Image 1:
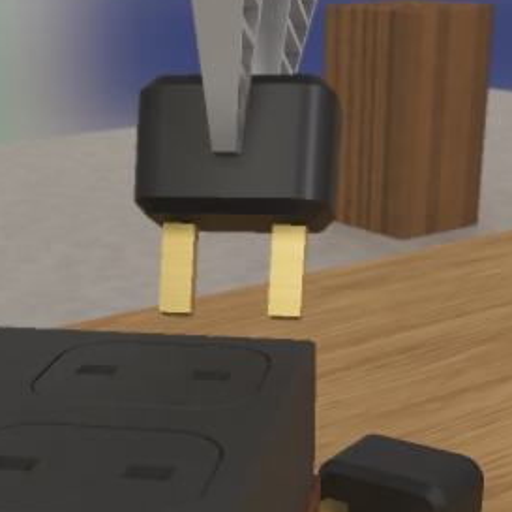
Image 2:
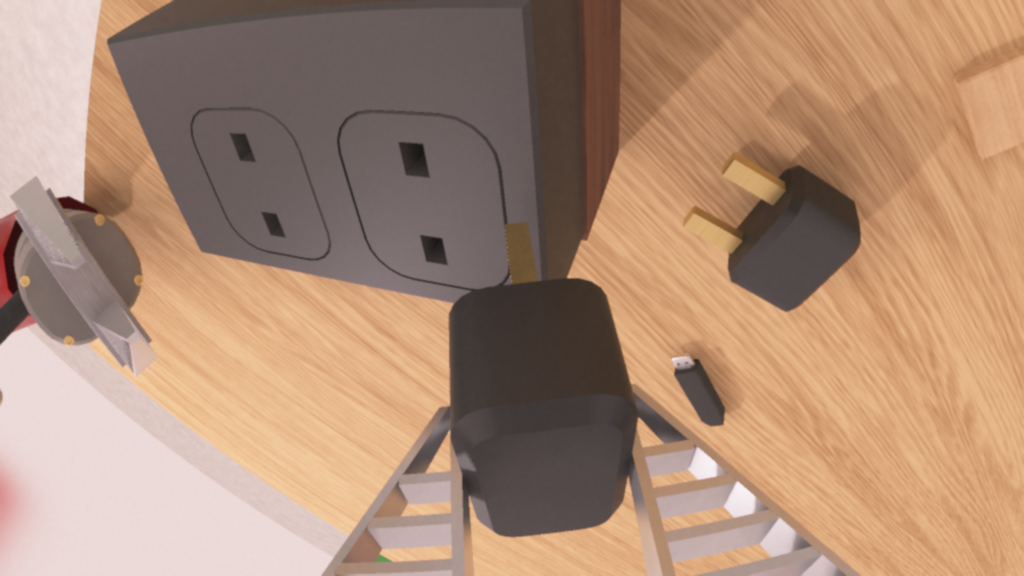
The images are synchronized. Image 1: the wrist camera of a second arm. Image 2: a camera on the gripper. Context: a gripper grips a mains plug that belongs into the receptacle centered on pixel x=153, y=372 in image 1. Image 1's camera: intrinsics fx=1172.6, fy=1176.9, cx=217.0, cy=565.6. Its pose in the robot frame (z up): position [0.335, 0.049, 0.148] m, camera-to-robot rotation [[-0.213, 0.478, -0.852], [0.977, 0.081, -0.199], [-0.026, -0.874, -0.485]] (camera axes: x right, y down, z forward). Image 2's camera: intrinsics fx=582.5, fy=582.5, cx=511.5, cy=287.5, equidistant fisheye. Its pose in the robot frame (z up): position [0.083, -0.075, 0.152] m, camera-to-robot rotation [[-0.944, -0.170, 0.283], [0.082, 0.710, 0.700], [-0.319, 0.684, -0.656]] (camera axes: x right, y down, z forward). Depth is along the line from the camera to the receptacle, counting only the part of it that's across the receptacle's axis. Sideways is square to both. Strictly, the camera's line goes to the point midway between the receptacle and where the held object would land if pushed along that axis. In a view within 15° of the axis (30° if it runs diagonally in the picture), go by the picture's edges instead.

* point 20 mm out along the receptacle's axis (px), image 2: [376, 276]
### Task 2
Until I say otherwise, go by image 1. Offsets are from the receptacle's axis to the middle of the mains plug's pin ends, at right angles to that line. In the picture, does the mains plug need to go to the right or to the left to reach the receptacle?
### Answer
It needs to go to the left.
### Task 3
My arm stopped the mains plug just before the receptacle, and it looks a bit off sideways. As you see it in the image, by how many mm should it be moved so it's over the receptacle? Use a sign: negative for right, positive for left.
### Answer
+15.3 mm
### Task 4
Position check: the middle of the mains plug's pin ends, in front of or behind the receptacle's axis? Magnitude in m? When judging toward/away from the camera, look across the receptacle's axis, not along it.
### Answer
behind, 0.0173 m
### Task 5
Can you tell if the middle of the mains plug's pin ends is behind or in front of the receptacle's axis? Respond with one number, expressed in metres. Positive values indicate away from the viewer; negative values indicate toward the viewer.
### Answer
0.0173
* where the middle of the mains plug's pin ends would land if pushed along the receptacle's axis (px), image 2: [528, 264]
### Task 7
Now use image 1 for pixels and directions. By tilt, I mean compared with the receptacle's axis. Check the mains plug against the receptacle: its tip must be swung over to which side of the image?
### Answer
Right
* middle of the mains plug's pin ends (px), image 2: [521, 280]
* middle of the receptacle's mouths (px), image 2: [424, 207]
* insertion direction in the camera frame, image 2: [0.32, -0.68, 0.66]
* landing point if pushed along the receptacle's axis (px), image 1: [231, 340]
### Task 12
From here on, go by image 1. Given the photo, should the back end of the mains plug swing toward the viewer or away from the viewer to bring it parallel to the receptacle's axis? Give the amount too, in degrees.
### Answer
toward, 23°
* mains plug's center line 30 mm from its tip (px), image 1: [239, 161]
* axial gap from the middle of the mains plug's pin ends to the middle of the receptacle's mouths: 0.0046 m
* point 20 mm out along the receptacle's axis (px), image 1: [147, 265]
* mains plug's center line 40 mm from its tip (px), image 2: [547, 469]
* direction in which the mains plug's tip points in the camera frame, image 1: [-0.05, 0.99, 0.10]
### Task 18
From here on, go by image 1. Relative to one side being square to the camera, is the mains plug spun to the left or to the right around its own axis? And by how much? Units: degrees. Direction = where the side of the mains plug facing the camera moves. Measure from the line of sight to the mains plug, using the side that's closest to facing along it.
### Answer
left, 12°
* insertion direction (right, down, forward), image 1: [0.03, 0.87, 0.48]
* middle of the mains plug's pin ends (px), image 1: [230, 317]
